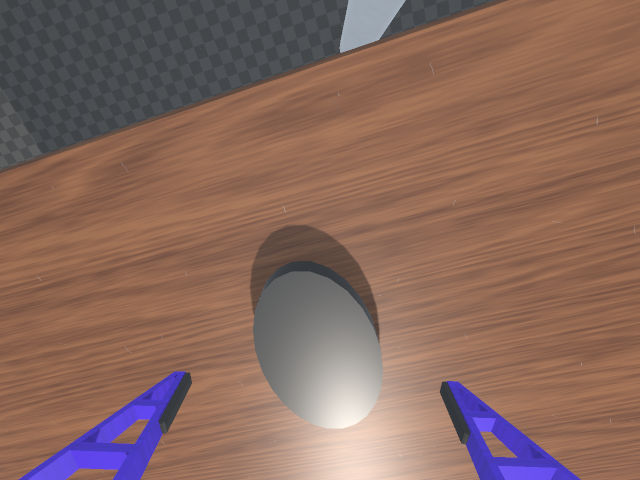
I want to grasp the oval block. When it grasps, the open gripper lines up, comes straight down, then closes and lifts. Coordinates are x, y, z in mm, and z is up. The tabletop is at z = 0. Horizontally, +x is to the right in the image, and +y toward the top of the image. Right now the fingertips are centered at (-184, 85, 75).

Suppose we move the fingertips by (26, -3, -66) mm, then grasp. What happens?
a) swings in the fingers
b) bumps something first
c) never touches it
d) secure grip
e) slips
b
